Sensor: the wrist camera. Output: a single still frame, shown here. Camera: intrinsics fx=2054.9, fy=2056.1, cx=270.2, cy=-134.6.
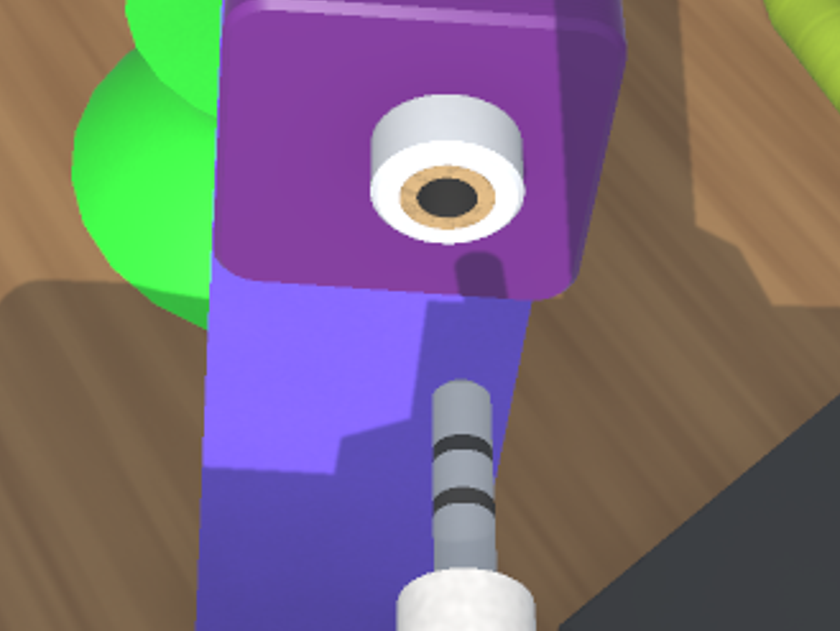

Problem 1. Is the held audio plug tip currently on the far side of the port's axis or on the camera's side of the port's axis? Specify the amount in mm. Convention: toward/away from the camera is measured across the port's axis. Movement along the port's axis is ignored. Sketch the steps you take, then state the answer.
Tip at (461, 391), port at (447, 197)
Gap along the axis ≈ 17.0 mm
Pushed straight in, it lands at (456, 176)
Its miss has a component of 20.8 px towards the camera
Scale that way ≈ 9.95 px/mm
Offset = 20.8 / 9.95 = 2.1 mm
So: 2.1 mm to the camera's side
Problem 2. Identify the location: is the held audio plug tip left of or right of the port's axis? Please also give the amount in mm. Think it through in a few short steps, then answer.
Tip at (461, 391), port at (447, 197)
Gap along the axis ≈ 17.0 mm
Pushed straight in, it lands at (456, 176)
Its miss has a component of 9.7 px right
Scale that way ≈ 15.03 px/mm
Offset = 9.7 / 15.03 = 0.6 mm
So: 0.6 mm right
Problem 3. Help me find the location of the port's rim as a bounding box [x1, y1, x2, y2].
[416, 177, 477, 217]
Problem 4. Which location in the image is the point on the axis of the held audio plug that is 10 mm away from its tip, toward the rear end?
(464, 540)
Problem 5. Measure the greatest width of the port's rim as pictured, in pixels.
61
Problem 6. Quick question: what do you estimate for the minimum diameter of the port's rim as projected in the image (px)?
40
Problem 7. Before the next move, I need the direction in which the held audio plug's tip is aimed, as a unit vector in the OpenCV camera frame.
[0.05, -0.64, 0.76]
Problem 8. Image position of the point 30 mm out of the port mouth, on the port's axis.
(454, 609)
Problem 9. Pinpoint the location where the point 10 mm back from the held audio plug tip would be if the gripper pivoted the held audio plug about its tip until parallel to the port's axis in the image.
(464, 540)
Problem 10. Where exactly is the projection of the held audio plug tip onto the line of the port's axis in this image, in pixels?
(450, 412)
